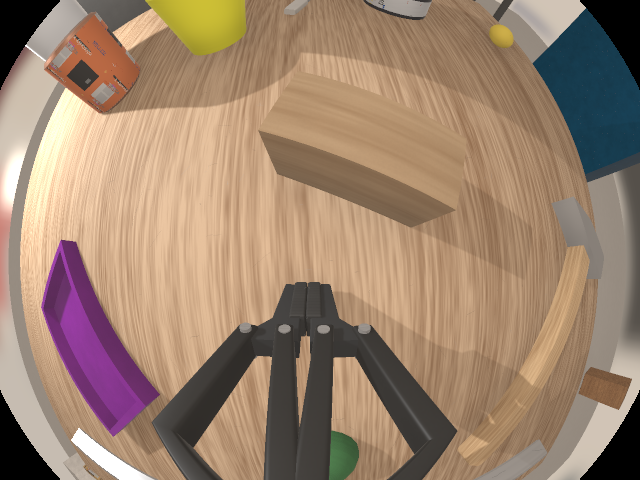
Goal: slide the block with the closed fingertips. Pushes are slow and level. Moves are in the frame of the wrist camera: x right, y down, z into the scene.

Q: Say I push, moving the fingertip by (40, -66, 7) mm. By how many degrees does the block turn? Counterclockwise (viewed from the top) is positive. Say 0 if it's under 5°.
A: 31
